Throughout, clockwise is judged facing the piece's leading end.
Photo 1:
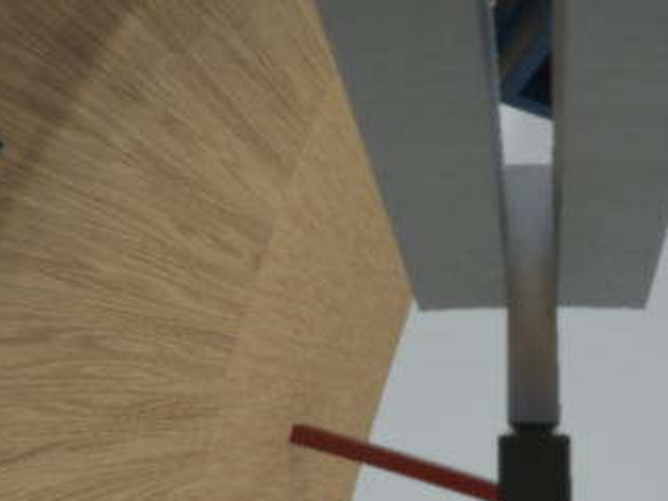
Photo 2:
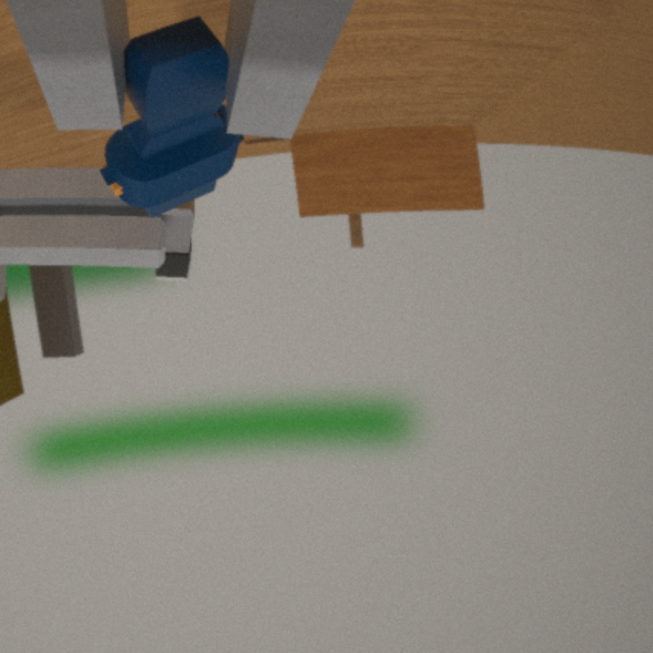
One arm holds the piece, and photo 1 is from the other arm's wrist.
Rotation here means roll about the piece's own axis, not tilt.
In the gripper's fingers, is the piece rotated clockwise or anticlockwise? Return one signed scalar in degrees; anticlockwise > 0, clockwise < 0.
-29

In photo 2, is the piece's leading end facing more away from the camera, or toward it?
away
